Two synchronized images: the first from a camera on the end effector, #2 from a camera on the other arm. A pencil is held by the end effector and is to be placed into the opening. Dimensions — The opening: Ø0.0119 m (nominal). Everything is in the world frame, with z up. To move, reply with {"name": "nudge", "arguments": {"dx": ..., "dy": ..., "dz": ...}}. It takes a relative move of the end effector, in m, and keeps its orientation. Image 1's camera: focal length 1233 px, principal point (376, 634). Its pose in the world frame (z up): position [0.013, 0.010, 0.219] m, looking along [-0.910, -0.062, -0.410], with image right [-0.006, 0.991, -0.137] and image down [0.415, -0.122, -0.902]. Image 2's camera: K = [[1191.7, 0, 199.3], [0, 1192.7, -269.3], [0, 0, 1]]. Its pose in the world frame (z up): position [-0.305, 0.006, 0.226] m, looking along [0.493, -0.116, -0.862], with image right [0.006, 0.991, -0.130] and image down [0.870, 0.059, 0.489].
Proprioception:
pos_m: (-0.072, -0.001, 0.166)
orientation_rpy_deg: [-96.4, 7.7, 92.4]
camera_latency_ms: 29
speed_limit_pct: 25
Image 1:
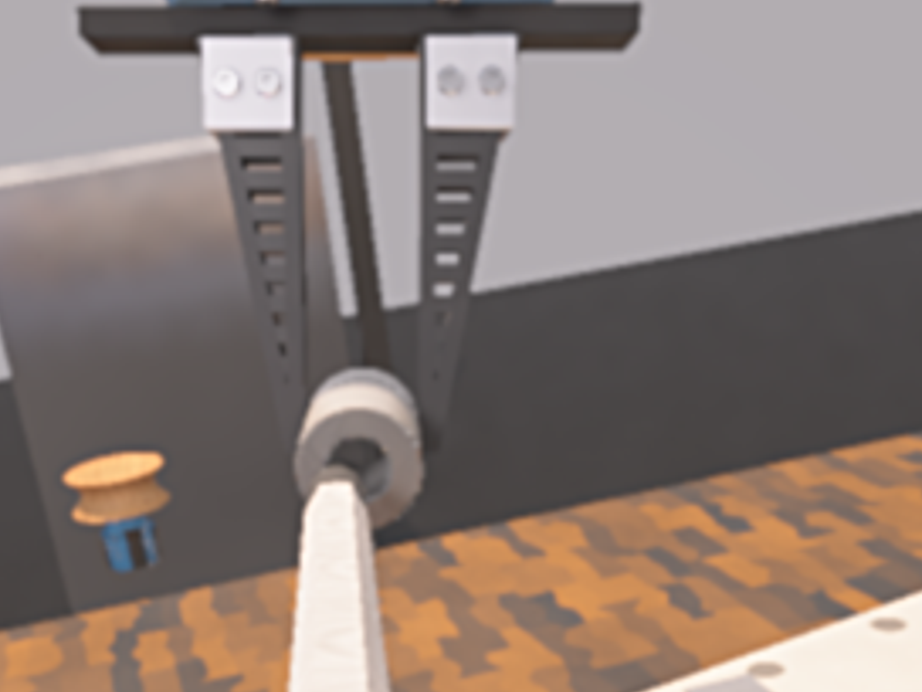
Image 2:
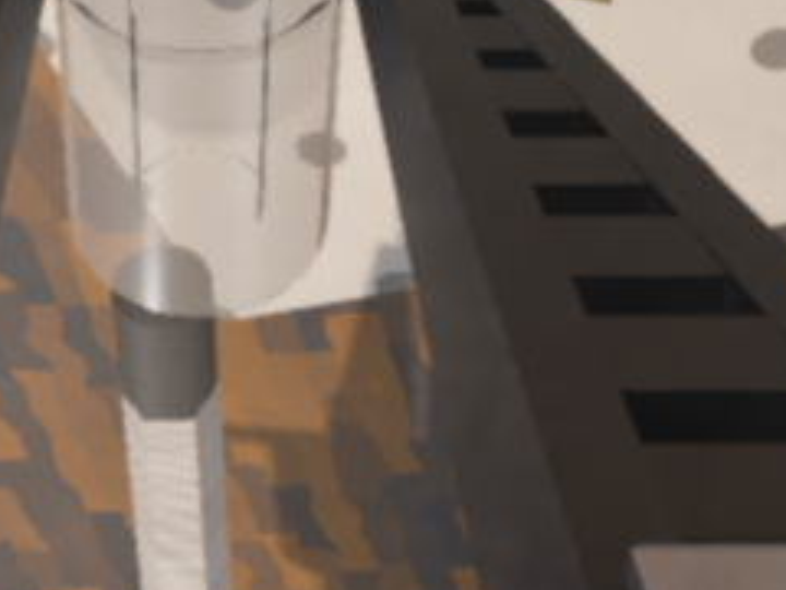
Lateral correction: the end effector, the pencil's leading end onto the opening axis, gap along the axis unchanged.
{"name": "nudge", "arguments": {"dx": 0.000, "dy": 0.004, "dz": 0.001}}
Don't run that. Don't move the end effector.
{"name": "nudge", "arguments": {"dx": 0.000, "dy": 0.000, "dz": 0.000}}
